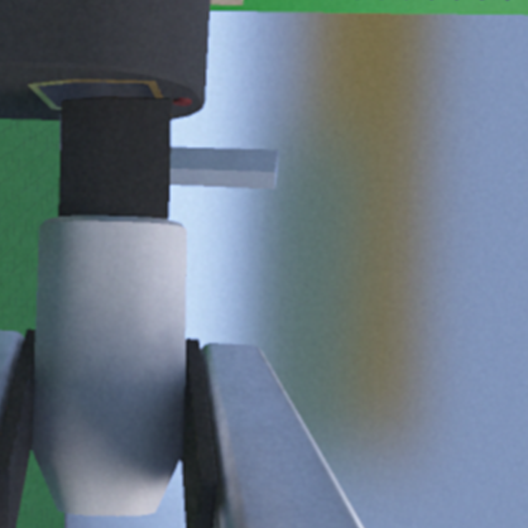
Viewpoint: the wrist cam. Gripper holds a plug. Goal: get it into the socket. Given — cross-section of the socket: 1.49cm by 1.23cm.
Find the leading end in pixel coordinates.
[116, 110]
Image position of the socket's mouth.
[101, 98]
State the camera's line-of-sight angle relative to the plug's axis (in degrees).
77°
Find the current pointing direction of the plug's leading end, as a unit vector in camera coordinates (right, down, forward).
[0.02, -0.99, 0.12]
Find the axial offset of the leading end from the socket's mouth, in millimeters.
1.4 mm
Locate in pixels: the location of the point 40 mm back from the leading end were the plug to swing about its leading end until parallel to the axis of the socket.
[93, 480]
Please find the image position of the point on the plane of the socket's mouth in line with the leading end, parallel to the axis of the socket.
[116, 98]
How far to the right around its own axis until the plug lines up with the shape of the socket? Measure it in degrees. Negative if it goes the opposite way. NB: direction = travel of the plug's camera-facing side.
-9
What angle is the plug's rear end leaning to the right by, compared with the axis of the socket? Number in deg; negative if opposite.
2
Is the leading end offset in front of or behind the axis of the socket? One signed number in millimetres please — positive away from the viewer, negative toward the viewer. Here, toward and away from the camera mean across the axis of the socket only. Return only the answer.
-0.2
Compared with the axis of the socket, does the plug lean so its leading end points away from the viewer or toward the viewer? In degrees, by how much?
away, 1°
